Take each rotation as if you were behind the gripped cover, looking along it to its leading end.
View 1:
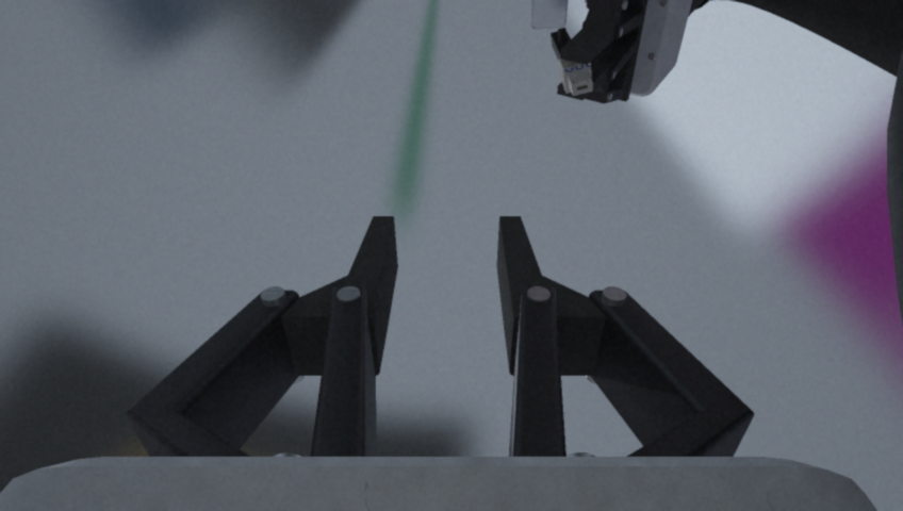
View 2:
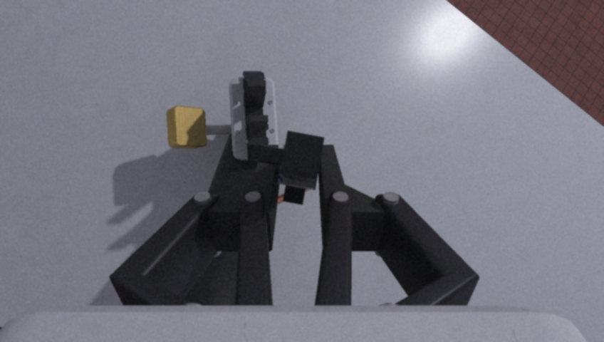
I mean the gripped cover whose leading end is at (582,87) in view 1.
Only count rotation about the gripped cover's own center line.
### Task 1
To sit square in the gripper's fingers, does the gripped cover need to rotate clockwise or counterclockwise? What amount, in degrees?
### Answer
counterclockwise, 10°
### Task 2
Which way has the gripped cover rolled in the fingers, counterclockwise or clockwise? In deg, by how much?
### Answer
clockwise, 10°
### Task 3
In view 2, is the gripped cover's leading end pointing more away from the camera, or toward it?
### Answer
away
